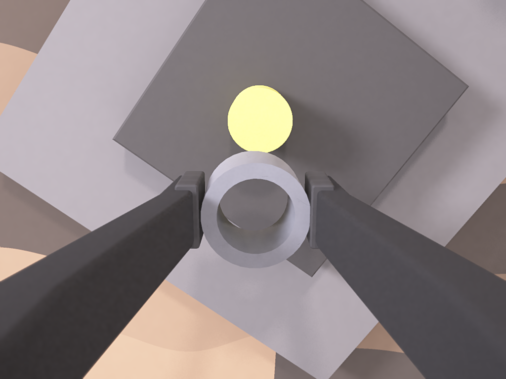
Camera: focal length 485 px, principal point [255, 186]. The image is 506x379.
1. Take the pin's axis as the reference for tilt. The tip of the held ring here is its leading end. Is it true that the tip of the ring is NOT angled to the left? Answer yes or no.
no
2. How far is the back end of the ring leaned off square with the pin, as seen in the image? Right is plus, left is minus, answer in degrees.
2°
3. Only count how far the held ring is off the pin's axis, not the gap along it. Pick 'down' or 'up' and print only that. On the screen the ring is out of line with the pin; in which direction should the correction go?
up
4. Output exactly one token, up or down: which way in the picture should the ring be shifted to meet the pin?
up
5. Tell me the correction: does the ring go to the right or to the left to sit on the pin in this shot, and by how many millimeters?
To the right, 2 millimeters
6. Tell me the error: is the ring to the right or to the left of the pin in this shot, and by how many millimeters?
To the left, 2 millimeters
